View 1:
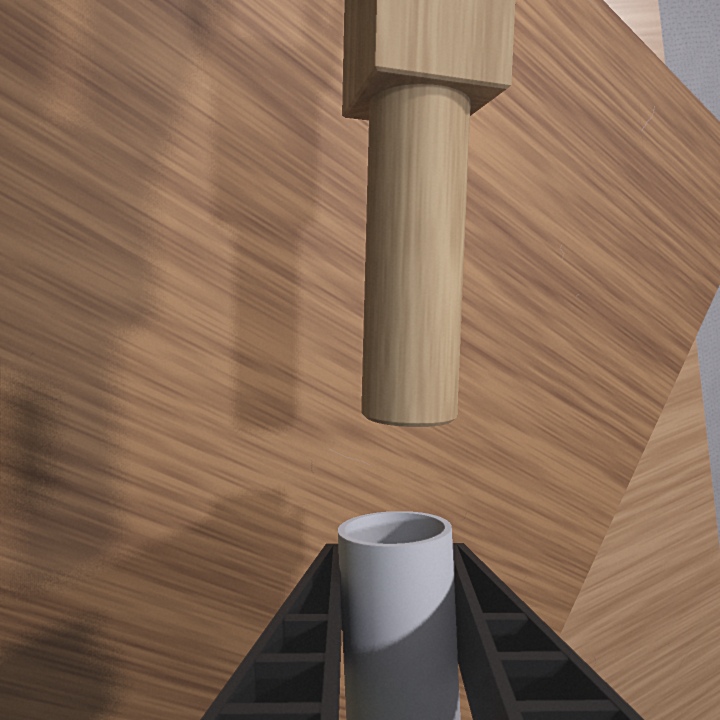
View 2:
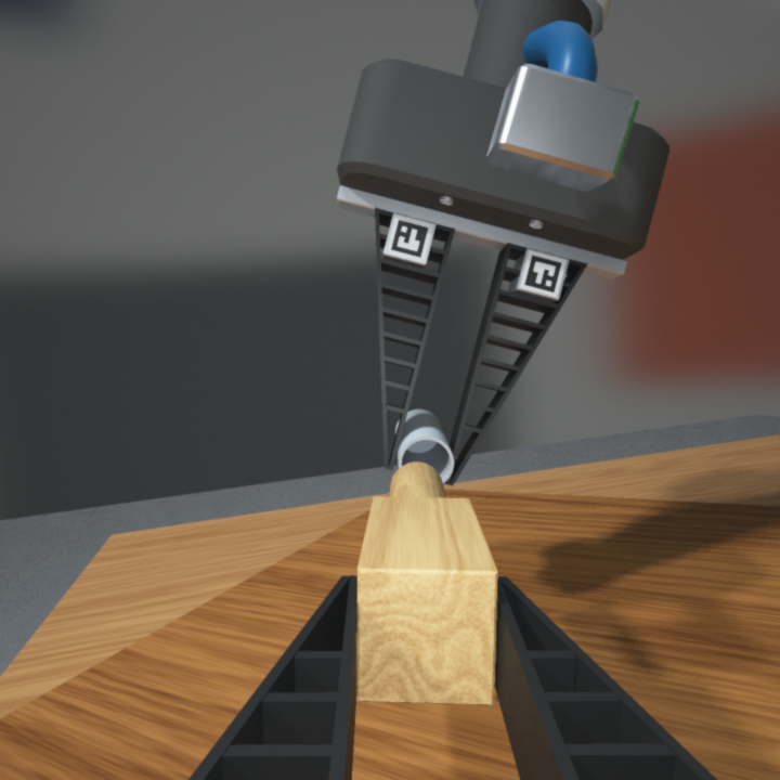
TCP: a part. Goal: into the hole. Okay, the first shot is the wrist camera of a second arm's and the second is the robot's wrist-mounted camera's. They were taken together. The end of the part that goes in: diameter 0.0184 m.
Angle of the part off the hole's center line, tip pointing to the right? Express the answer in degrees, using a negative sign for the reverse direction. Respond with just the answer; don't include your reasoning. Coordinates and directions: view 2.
1

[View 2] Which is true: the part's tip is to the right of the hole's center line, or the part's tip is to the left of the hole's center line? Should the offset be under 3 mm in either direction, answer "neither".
left

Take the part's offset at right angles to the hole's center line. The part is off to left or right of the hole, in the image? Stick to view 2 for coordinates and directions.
Left

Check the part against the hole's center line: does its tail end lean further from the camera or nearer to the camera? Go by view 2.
nearer

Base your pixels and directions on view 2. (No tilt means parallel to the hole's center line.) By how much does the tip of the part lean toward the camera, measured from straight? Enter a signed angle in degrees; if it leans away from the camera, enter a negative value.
-7°

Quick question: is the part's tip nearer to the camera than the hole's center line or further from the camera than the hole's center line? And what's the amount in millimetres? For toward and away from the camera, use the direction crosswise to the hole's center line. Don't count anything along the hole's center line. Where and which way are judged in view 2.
1.4 mm further

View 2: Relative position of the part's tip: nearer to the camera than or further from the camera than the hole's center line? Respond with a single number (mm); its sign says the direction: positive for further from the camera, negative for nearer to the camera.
1.4
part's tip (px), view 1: [408, 417]
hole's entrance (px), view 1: [394, 527]
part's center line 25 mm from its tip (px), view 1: [413, 287]
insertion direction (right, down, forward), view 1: [0.05, 1.00, 0.00]
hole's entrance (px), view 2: [426, 463]
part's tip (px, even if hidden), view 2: [416, 487]
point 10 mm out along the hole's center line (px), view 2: [428, 471]
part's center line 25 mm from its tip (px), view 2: [418, 507]
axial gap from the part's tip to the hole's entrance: 19.8 mm
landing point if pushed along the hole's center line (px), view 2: [413, 469]
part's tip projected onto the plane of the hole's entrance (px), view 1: [413, 520]

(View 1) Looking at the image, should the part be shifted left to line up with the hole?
Yes

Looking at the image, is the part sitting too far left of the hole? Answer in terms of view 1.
No
